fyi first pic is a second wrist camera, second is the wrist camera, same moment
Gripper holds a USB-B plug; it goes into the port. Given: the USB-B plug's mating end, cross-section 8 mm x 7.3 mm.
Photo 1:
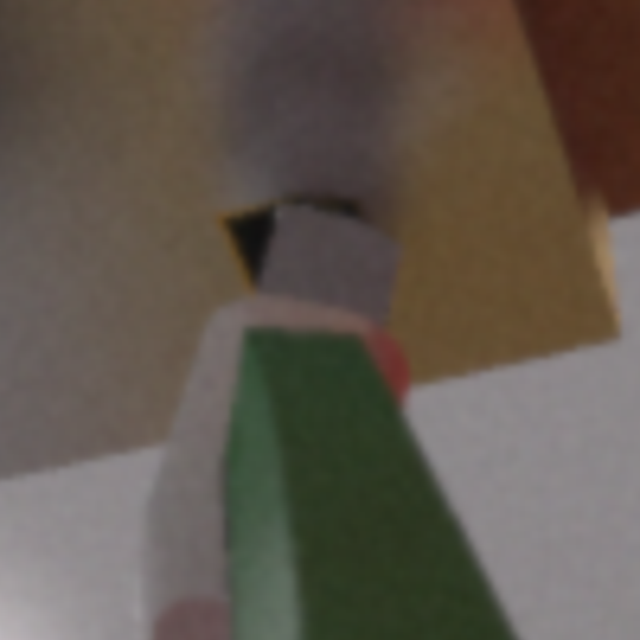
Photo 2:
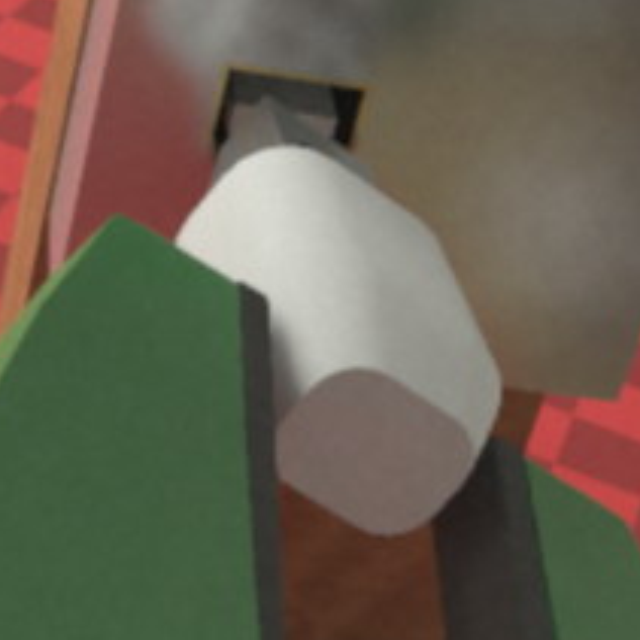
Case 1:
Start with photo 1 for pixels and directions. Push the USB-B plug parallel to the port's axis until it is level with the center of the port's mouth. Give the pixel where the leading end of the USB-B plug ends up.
(336, 250)
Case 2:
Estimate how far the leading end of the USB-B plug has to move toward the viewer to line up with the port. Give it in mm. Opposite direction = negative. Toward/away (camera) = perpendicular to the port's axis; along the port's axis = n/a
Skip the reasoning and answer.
-0.7
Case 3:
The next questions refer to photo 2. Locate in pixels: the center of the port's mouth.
(283, 133)
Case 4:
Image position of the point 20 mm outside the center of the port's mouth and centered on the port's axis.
(315, 325)
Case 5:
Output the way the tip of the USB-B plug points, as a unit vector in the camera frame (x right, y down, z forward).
[-0.10, -0.40, 0.91]
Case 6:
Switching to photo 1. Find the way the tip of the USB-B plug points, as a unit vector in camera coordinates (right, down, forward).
[0.25, -0.63, 0.74]
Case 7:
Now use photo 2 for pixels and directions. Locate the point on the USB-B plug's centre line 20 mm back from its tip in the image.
(331, 329)
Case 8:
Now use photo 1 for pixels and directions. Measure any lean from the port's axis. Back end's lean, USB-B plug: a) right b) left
b
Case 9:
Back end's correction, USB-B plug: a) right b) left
a
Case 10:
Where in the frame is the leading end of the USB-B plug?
(335, 266)
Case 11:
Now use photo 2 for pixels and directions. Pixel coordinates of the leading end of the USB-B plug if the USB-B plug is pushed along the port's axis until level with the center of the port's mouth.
(276, 158)
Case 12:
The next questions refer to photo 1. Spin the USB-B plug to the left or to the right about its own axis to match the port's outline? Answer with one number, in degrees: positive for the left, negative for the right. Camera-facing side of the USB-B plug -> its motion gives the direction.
27
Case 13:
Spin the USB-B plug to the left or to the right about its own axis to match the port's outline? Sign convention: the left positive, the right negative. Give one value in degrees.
27
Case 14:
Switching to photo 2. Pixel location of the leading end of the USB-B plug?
(278, 172)
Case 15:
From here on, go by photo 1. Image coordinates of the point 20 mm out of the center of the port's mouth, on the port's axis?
(292, 483)
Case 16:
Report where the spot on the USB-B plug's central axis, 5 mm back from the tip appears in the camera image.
(321, 319)
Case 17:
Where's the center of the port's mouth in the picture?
(307, 257)
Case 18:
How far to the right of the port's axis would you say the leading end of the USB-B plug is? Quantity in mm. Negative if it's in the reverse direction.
1.7
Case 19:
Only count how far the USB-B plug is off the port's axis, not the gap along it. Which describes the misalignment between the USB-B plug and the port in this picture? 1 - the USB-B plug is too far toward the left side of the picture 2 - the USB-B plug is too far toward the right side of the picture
2
